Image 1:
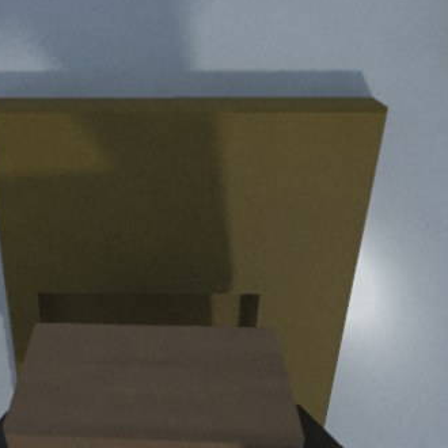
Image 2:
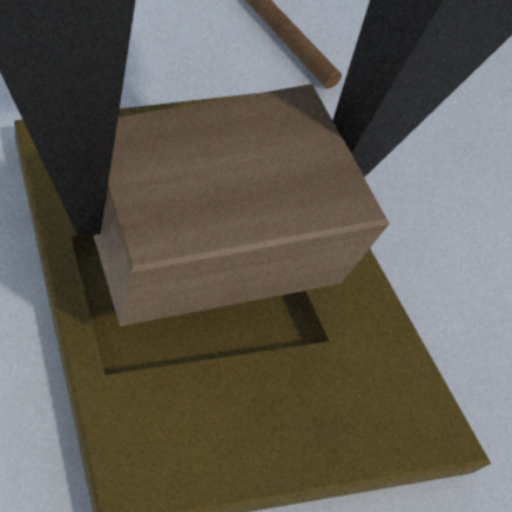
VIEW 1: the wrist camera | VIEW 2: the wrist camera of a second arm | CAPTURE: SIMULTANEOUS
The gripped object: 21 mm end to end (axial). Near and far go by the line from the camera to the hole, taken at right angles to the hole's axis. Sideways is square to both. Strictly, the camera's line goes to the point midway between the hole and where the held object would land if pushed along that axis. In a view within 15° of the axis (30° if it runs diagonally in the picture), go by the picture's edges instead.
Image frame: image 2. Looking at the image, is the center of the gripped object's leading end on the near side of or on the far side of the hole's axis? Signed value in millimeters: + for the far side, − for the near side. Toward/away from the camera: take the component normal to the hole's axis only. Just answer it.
+5
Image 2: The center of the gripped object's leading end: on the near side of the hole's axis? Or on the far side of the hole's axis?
far side
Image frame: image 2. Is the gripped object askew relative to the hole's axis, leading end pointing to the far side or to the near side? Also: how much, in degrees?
5° to the far side
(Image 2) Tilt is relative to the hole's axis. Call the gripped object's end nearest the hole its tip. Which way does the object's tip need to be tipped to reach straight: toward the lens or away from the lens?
Toward the lens, by 5°.
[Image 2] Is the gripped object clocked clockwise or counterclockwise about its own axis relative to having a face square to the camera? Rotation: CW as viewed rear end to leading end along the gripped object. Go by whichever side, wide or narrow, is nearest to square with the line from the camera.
counterclockwise
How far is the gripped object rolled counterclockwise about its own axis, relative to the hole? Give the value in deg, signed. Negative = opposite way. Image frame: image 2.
+2
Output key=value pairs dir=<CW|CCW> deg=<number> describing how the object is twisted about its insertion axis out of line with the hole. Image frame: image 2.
dir=CCW deg=2
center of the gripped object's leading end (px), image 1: (155, 382)
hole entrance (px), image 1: (147, 357)
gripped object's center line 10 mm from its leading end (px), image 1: (154, 432)
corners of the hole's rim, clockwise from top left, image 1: (37, 292), (259, 294), (246, 415), (49, 413)
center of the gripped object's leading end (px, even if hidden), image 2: (204, 237)
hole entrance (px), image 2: (193, 285)
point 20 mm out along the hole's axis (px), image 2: (216, 224)
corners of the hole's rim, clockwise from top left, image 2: (70, 236), (267, 210), (329, 341), (105, 375)
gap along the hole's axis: 10 mm
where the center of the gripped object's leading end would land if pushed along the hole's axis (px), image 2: (192, 267)
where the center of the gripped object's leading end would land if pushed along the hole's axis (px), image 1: (154, 341)
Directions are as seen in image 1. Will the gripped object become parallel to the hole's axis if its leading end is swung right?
no
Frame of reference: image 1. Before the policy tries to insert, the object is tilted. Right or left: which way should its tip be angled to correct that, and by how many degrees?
Left, 3 degrees
